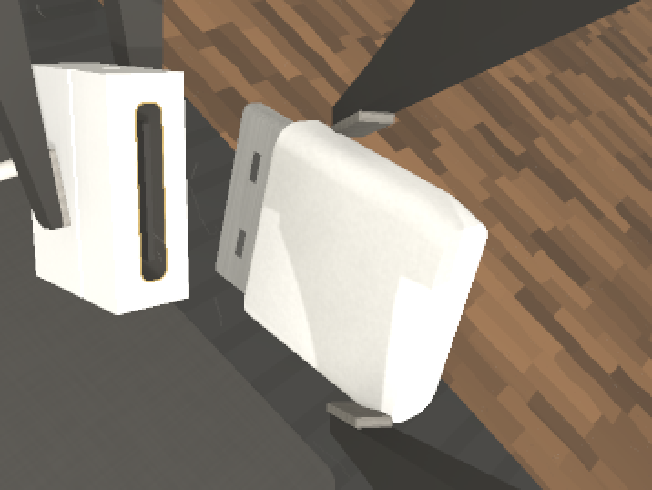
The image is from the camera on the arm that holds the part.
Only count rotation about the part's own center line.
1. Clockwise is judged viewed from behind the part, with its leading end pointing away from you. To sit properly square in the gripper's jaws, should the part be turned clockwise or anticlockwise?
clockwise

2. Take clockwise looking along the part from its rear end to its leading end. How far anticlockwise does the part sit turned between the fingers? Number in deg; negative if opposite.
13

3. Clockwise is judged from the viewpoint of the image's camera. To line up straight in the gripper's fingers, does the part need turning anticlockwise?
no

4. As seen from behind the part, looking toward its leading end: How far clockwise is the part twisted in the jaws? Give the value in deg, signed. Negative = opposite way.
-13
